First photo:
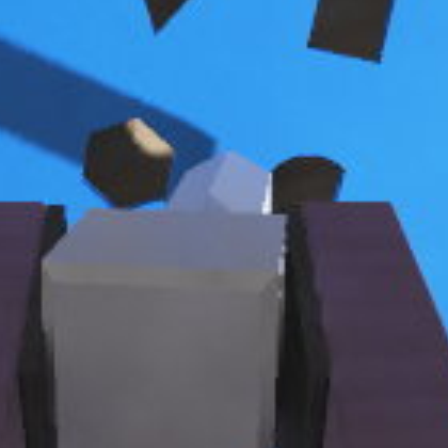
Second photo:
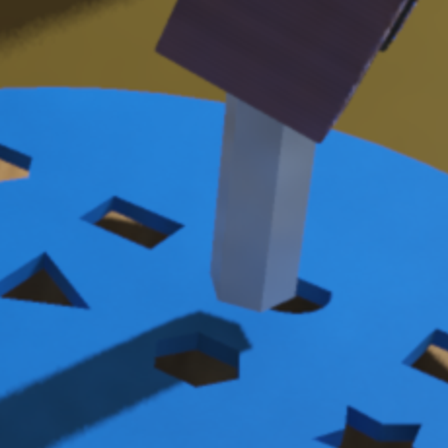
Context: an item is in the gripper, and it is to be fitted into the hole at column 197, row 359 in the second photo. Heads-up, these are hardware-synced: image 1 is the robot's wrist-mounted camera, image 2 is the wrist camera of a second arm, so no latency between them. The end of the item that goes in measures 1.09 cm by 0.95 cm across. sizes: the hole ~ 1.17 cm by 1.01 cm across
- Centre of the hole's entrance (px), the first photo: (127, 166)
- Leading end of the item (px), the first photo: (228, 196)
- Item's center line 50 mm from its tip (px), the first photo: (168, 353)
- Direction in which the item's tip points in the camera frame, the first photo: [0.13, -0.12, 0.98]
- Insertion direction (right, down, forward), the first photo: [0.01, -0.15, 0.99]
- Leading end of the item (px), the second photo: (251, 284)
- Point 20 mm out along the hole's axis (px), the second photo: (222, 216)
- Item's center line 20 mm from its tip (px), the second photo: (267, 149)
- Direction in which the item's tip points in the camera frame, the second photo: [0.03, 0.76, 0.65]
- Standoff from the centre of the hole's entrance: 5.1 mm
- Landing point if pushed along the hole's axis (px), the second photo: (245, 318)
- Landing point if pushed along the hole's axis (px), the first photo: (226, 185)
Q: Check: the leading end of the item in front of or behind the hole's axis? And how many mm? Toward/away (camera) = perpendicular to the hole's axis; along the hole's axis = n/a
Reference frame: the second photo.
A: Behind, 10.7 mm
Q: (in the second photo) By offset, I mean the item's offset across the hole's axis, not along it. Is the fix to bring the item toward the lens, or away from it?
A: Toward the lens, 10.7 mm.
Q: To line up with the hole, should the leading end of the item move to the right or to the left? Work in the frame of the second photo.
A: Left
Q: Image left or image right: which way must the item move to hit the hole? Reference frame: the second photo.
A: Image left
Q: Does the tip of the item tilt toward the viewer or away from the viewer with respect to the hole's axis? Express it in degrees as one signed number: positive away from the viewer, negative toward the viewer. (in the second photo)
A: 6
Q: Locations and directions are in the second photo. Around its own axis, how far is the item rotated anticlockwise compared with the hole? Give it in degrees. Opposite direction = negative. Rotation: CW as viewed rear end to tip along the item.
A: 12
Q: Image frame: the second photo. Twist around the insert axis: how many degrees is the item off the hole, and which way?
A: 12°, counterclockwise
